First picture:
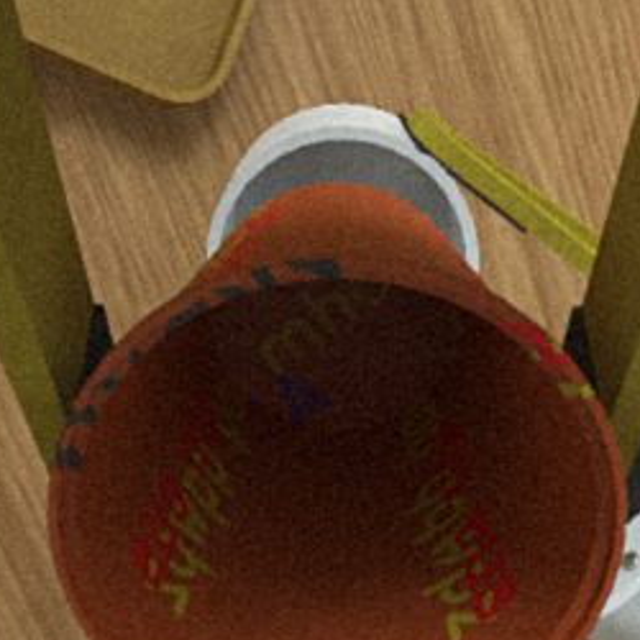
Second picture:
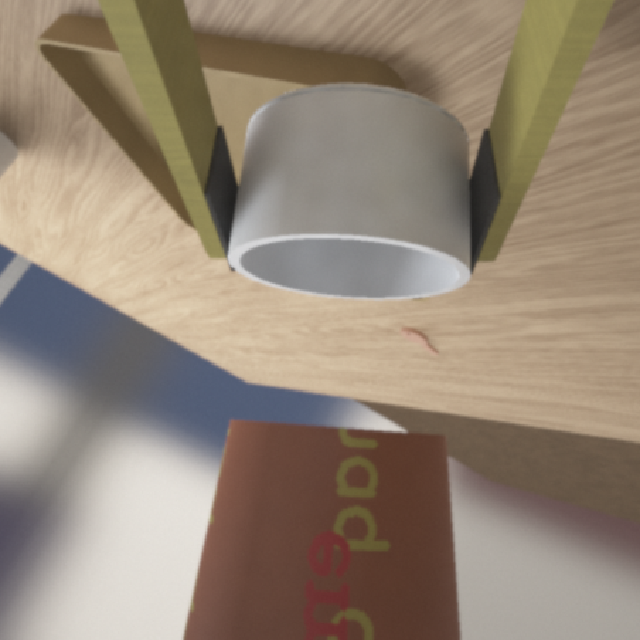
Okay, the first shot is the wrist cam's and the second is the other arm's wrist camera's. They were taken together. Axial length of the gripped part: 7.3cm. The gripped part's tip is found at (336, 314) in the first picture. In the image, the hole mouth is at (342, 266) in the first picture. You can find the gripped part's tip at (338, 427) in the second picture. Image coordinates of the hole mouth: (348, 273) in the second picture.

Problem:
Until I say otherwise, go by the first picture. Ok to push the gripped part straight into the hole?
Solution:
Yes. It's lined up and straight, so slide it straight in.
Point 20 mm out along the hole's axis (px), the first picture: (342, 296)
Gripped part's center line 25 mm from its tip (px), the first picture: (336, 369)
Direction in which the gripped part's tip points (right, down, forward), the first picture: [0.00, -0.42, 0.91]
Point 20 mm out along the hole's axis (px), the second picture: (342, 365)
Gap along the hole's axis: 32.1 mm
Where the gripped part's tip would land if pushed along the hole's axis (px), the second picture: (349, 274)
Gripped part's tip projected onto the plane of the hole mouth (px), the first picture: (336, 262)
